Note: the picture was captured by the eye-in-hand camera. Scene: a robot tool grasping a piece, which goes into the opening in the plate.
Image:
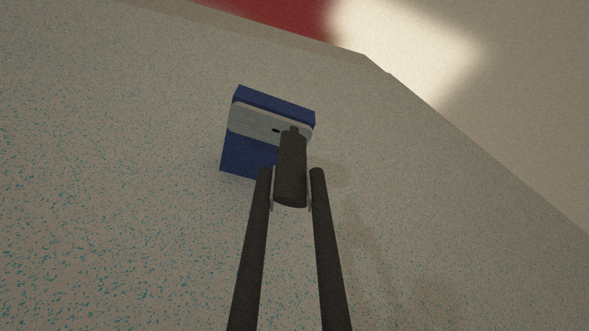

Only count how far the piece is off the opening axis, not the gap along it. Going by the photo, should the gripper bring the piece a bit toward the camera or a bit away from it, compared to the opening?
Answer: A bit away from the camera, 21.4 mm.
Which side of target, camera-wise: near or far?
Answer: Near.
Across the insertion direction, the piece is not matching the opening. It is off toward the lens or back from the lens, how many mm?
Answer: Toward the lens, 21.4 mm.
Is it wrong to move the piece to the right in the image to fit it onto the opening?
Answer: Yes
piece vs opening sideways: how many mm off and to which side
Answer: 13.4 mm, right
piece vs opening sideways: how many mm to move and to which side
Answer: 13.4 mm, left
